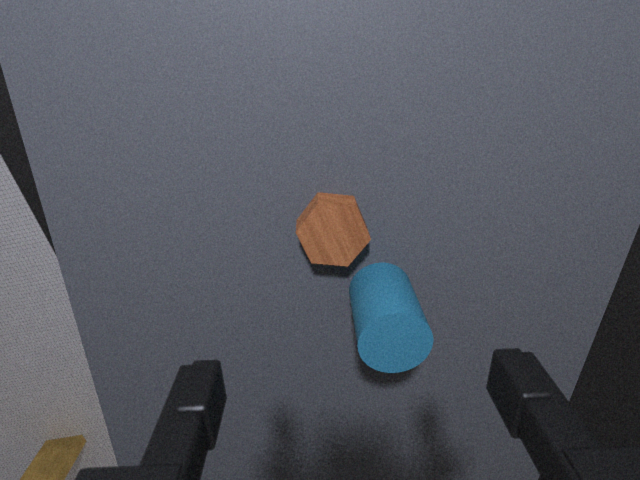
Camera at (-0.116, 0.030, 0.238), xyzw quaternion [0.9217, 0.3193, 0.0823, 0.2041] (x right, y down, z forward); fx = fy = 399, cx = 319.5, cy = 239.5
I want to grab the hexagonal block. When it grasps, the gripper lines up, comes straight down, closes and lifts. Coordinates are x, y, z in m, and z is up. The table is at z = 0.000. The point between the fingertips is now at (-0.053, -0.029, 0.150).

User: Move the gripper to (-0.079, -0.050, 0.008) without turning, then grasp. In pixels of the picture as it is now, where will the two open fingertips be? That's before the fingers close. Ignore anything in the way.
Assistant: (214, 207) and (340, 202)

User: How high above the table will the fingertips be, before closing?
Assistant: 0.008 m

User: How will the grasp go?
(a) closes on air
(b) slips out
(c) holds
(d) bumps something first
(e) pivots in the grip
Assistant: d

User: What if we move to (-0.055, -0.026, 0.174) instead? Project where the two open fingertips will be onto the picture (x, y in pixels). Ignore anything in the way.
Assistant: (204, 447) and (534, 434)

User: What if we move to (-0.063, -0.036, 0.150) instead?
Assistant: (183, 378) and (449, 368)

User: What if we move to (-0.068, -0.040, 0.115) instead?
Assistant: (193, 309) and (401, 301)

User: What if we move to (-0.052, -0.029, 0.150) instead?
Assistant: (227, 381) and (491, 370)

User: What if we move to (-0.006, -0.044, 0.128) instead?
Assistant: (317, 414) and (516, 406)

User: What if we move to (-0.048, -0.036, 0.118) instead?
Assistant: (244, 331) and (449, 323)

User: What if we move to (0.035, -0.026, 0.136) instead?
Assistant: (431, 453) and (631, 445)

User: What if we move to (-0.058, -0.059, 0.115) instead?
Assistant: (190, 353) and (387, 345)
